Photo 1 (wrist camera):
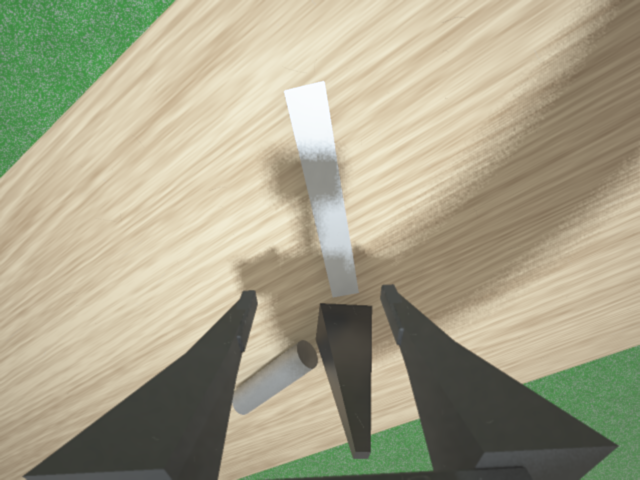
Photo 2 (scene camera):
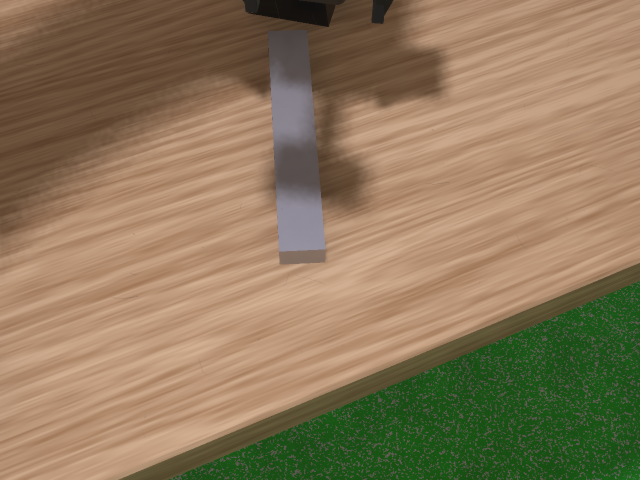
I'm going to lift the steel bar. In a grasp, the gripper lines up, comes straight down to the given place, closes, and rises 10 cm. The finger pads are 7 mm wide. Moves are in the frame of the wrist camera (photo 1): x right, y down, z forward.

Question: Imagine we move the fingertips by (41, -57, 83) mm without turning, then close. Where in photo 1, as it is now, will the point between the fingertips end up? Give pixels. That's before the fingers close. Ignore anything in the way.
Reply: (366, 205)

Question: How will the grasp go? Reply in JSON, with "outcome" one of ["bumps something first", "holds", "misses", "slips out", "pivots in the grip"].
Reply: {"outcome": "bumps something first"}

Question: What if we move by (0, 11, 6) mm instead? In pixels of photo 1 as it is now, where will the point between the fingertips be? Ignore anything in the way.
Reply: (319, 311)

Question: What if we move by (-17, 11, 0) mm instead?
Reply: (285, 316)

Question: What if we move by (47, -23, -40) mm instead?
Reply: (453, 254)

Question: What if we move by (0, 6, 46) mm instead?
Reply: (319, 288)

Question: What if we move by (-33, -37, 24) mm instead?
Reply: (264, 224)

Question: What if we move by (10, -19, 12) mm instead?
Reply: (336, 256)

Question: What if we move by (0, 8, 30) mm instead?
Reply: (319, 297)

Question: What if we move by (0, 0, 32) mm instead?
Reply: (319, 283)
